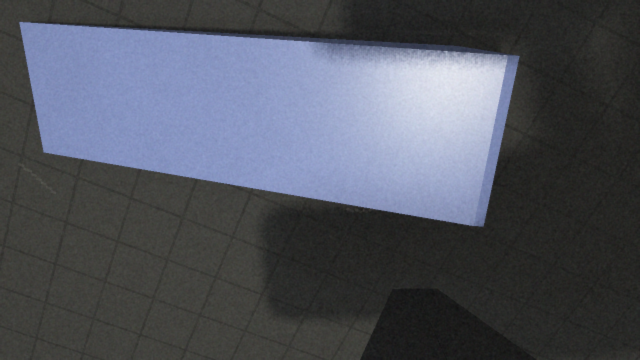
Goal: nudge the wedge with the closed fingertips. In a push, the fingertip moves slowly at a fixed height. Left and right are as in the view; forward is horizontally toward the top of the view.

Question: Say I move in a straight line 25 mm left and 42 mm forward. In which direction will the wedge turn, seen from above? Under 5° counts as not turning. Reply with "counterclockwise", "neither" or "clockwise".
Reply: counterclockwise

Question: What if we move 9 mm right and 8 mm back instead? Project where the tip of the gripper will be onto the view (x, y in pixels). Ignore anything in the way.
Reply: (441, 318)
